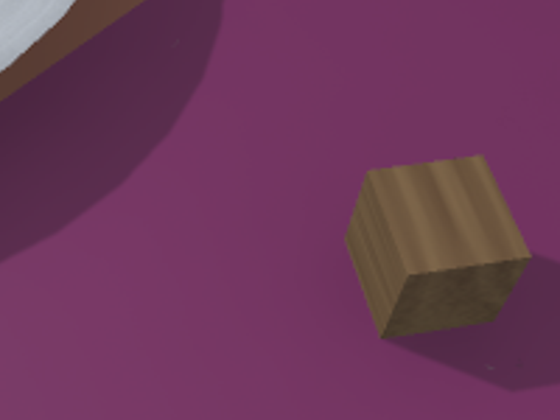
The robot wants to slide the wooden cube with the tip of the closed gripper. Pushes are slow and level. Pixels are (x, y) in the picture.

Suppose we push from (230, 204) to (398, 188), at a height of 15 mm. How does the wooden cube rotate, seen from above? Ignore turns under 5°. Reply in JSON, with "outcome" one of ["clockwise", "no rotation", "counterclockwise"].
{"outcome": "clockwise"}
